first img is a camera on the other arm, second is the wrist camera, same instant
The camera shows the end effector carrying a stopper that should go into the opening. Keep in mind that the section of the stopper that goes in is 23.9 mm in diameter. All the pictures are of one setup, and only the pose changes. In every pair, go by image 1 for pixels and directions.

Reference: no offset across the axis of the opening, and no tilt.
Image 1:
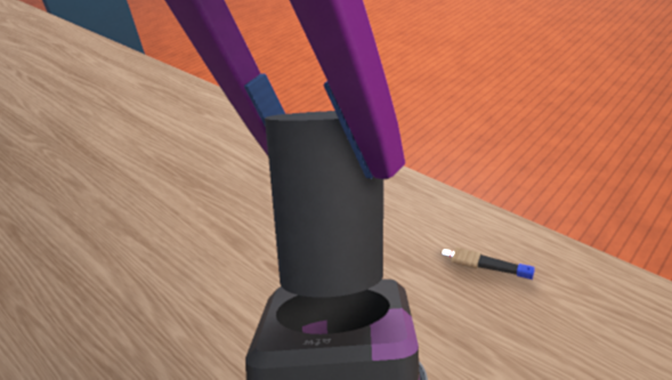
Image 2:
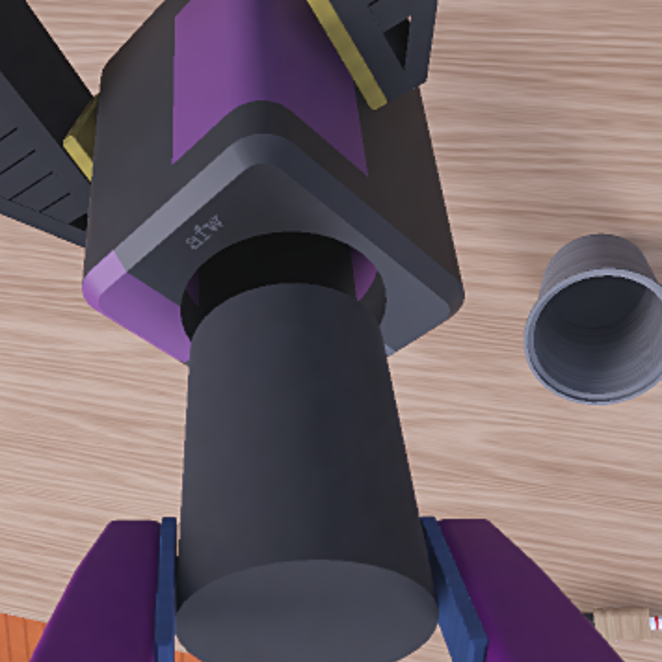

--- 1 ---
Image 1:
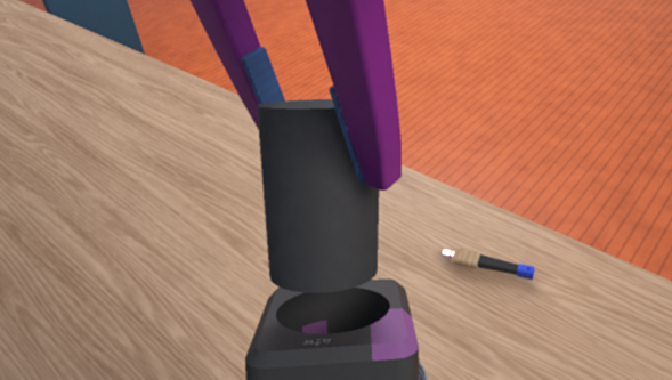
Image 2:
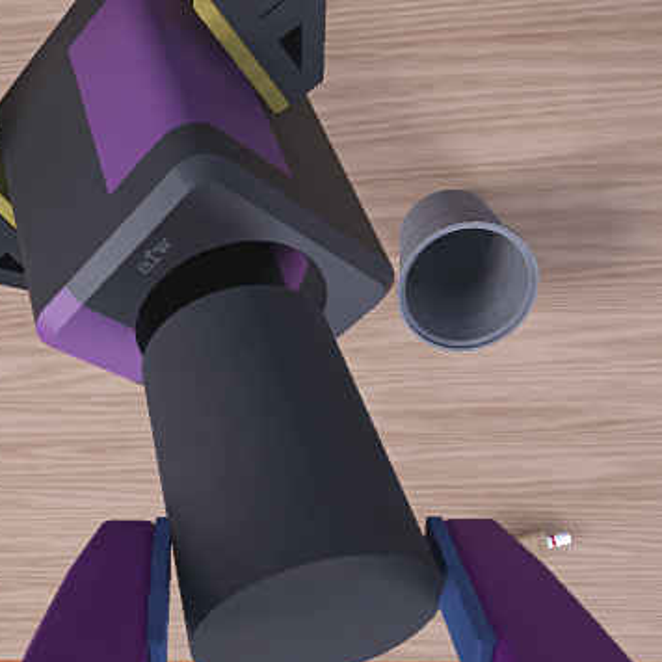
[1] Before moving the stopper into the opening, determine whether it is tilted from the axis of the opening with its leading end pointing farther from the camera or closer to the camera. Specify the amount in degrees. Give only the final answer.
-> 1 degree farther
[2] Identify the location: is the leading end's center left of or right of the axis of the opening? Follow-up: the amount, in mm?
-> 1.6 mm left
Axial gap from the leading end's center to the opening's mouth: 9.7 mm

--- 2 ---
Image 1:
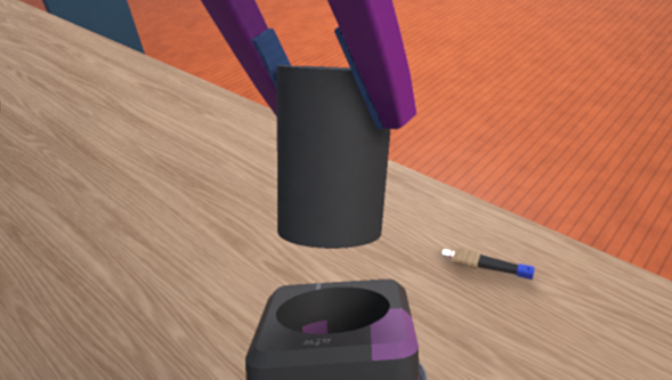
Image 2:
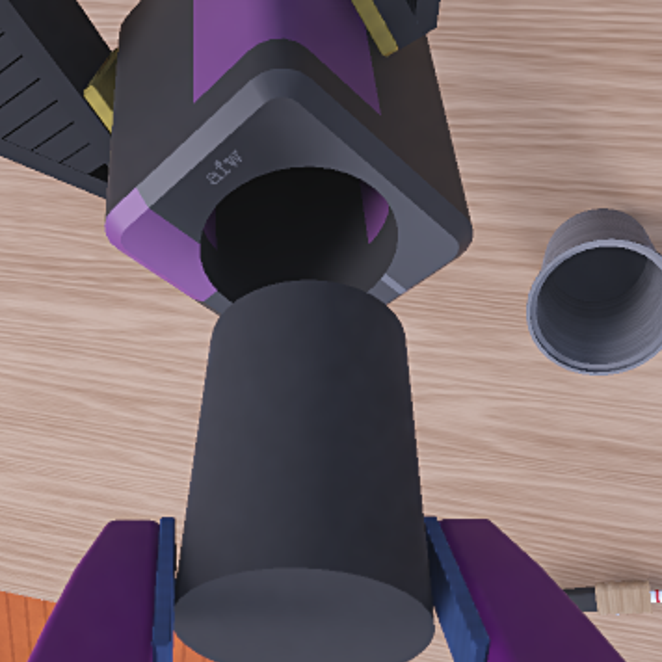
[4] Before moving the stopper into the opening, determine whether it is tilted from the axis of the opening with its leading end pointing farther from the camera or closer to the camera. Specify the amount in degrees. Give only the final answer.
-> 2 degrees farther
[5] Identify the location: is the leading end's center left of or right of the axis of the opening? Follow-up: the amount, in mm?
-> 0.0 mm
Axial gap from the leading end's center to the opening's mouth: 17.0 mm
